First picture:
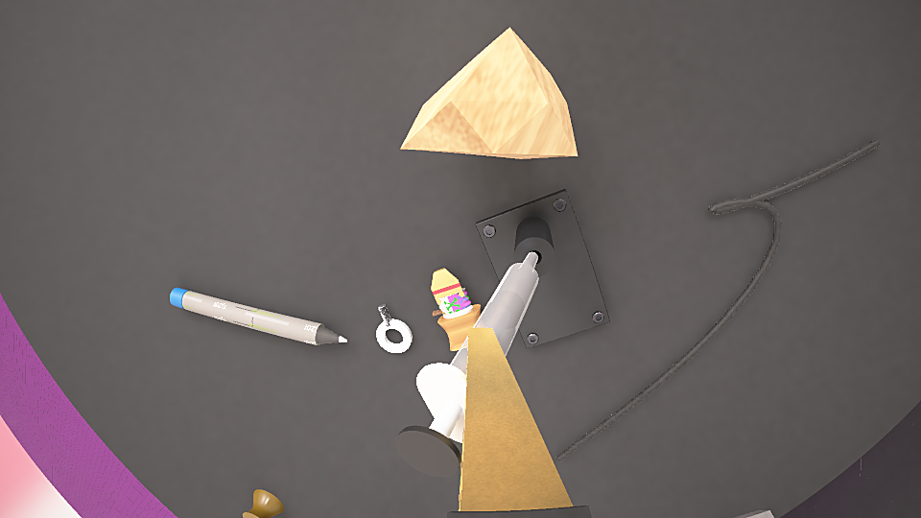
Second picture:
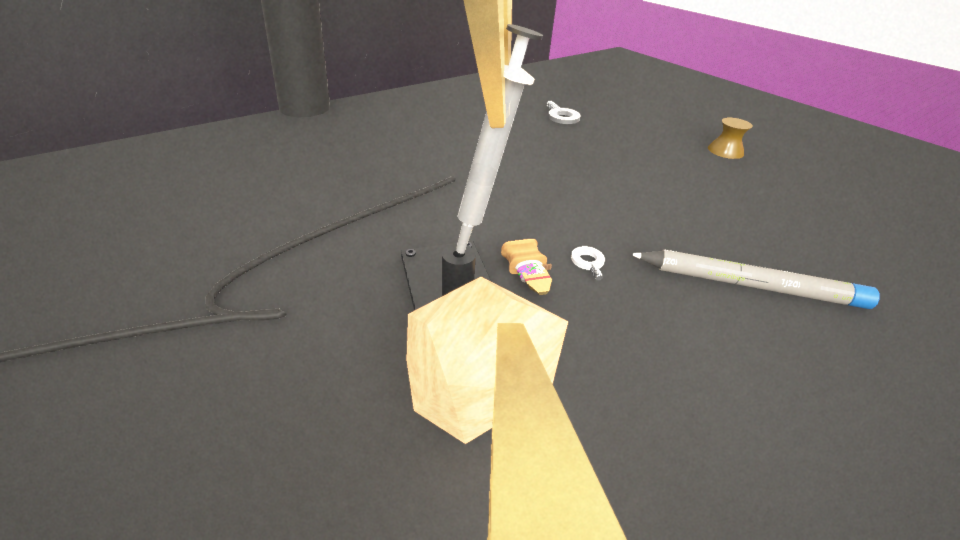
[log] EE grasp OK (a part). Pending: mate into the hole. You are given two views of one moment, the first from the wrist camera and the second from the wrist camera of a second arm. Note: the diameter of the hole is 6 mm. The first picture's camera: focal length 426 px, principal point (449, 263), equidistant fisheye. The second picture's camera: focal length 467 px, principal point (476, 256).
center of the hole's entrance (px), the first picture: (534, 257)
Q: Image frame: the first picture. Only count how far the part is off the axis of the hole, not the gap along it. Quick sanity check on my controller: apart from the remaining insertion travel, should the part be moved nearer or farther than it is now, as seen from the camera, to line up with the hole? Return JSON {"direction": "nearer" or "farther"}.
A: {"direction": "farther"}
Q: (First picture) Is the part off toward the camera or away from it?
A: toward
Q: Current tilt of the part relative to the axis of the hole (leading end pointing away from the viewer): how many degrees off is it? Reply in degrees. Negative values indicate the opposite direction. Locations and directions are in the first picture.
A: -5
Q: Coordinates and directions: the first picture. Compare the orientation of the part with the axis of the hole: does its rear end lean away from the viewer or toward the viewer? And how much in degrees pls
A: 5° away
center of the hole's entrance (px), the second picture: (458, 253)
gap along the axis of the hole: 2.8 mm
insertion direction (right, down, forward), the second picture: [-0.05, 0.78, 0.62]
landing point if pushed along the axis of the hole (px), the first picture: (532, 254)
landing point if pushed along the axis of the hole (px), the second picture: (460, 255)
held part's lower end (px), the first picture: (532, 257)
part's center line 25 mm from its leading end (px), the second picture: (473, 207)
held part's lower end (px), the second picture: (460, 250)
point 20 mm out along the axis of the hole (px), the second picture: (459, 220)
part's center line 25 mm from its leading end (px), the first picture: (518, 285)
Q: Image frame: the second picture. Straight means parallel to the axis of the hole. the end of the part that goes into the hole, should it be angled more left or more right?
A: right
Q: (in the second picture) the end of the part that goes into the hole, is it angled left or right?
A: left
